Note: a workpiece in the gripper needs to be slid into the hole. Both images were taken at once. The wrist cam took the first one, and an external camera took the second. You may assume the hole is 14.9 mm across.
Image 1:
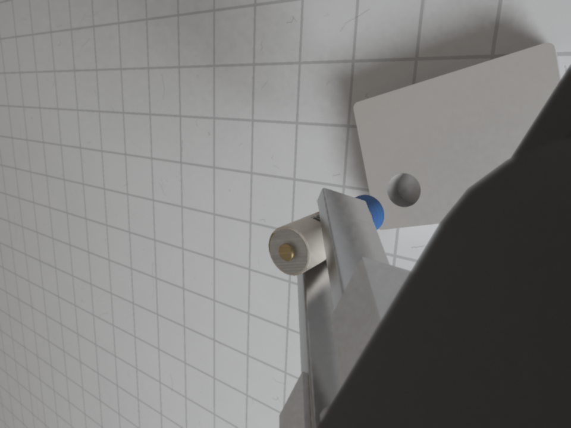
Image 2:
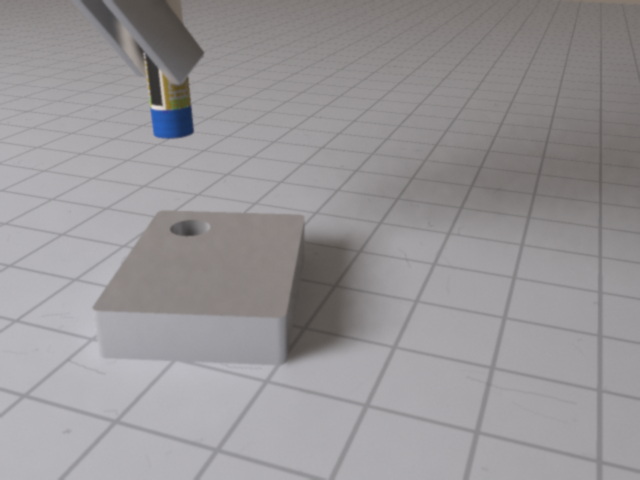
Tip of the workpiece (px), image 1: (366, 213)
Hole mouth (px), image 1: (403, 190)
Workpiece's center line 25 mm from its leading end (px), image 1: (332, 229)
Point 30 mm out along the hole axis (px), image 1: (376, 200)
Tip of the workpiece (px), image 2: (174, 134)
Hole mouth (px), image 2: (190, 227)
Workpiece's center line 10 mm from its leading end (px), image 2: (170, 106)
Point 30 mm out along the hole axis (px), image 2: (184, 151)
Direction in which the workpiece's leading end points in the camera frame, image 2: [0.02, 0.92, 0.40]
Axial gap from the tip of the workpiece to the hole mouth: 35.8 mm
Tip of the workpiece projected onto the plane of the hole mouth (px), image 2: (181, 225)
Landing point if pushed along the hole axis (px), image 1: (400, 199)

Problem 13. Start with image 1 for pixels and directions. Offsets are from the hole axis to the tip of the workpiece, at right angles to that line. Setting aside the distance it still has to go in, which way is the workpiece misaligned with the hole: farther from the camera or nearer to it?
Farther

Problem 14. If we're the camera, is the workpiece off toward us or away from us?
away from us

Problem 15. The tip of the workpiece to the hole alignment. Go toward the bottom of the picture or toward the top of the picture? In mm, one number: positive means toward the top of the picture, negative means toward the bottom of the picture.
3.2

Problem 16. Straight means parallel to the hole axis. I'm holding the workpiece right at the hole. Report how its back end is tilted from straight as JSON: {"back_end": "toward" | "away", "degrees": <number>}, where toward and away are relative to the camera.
{"back_end": "away", "degrees": 2}

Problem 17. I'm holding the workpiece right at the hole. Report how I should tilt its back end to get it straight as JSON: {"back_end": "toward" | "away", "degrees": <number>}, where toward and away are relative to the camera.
{"back_end": "toward", "degrees": 2}

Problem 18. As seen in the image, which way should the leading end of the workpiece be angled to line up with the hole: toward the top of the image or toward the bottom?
bottom

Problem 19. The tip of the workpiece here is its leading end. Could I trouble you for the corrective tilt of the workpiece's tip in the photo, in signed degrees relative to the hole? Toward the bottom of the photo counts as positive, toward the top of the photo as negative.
+2°
